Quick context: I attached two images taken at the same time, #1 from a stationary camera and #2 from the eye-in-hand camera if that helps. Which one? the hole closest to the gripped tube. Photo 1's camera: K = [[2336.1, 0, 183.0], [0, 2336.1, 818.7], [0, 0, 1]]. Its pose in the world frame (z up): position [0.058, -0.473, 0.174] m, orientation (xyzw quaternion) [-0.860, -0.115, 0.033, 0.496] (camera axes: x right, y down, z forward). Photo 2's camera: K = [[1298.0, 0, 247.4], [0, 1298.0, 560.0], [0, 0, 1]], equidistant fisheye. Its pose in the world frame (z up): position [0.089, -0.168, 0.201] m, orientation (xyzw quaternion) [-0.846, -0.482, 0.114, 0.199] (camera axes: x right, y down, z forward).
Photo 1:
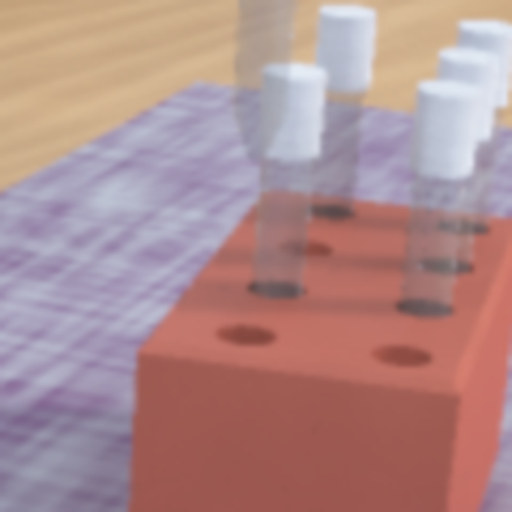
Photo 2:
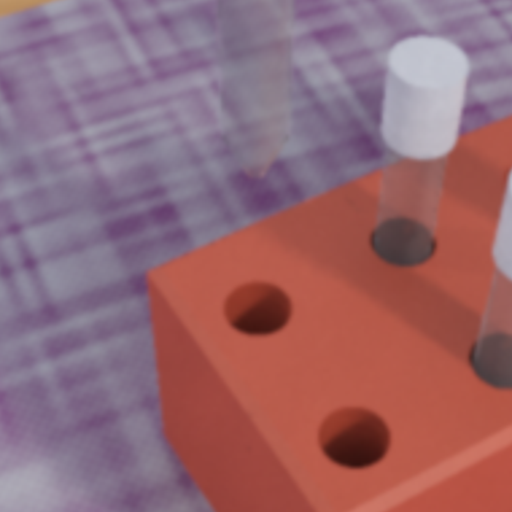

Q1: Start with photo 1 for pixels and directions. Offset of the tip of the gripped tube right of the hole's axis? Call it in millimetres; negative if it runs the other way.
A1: -0.5
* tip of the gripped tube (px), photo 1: (256, 159)
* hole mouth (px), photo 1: (246, 335)
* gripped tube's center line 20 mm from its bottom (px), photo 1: (265, 29)
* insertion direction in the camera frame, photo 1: [-0.06, 0.86, 0.51]
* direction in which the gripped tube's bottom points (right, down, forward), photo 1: [-0.06, 0.86, 0.51]
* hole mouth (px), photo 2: (258, 308)
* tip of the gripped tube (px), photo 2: (255, 172)
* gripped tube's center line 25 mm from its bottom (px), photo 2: (255, 26)
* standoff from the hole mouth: 28.9 mm
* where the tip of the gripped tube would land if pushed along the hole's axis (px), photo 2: (255, 307)
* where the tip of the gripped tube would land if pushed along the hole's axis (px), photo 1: (243, 335)
